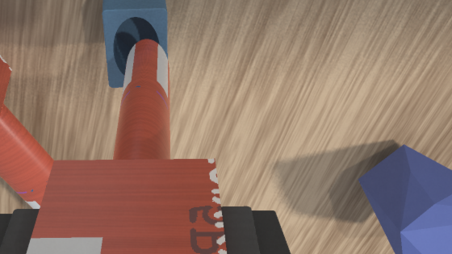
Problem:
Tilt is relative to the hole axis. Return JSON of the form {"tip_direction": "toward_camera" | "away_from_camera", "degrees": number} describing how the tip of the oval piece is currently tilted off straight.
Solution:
{"tip_direction": "away_from_camera", "degrees": 7}
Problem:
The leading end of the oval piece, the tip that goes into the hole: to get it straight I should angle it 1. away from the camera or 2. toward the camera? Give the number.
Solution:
2
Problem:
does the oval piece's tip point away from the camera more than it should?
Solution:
yes
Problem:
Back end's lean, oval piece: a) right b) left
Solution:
b
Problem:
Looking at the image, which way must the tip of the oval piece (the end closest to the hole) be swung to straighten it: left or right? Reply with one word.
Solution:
left
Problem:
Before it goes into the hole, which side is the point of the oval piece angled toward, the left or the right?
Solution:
It's angled toward the right.
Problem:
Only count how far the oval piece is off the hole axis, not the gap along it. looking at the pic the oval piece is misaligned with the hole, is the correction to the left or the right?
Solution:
to the left
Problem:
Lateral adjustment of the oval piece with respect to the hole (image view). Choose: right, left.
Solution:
Left
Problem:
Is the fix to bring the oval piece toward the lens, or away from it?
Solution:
Toward the lens, 4 mm.
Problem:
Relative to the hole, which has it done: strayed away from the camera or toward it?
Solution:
away
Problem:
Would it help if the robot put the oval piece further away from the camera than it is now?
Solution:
No
